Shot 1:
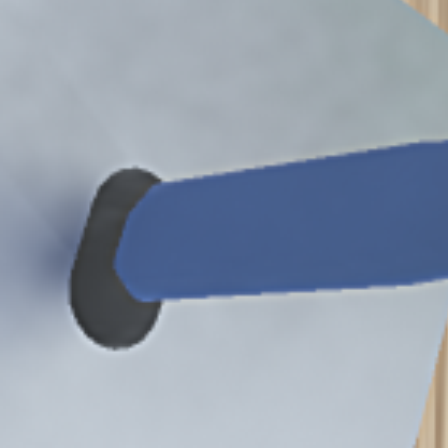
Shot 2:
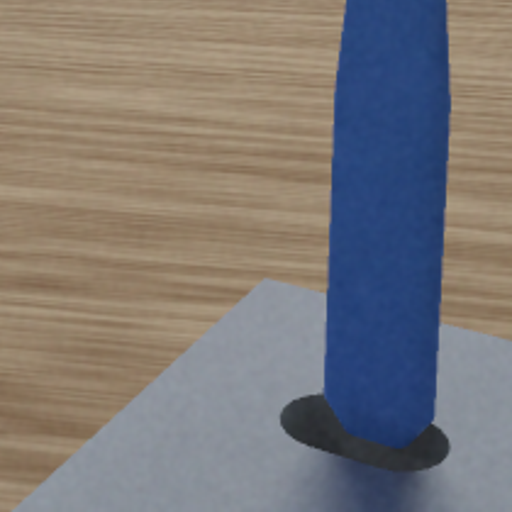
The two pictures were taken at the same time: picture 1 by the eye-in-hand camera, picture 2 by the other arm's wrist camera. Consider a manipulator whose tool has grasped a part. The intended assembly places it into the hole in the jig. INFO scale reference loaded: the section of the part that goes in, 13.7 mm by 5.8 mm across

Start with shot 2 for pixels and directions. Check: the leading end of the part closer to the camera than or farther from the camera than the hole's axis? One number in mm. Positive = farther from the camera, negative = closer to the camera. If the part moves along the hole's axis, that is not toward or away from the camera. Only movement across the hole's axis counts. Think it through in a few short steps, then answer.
Shot 2: leading end at [377, 434], hole at [363, 431]
Shot 1: leading end at [132, 244], hole at [126, 258]
Let g be the gap along the axis, d the offset away from shot 2's camera, and s the offset to the right in shot 2
s ≈ 1.6 mm
In shot 2 it looks -0.2 mm out along the axis: 0.86 g + 0.51 d = -0.2
In shot 1 it looks 0.8 mm out along the axis: 0.6 g - 0.79 d + 0.11 s = 0.8
Solving: g = 0.2 mm, d = -0.7 mm
=> -0.7
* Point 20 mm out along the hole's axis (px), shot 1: [243, 247]
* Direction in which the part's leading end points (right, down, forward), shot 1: [-0.59, -0.01, 0.80]
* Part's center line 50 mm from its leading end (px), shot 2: [394, 35]
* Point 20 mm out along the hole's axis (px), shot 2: [369, 276]
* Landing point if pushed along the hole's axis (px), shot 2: [377, 435]
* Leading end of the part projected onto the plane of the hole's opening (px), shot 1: [131, 244]
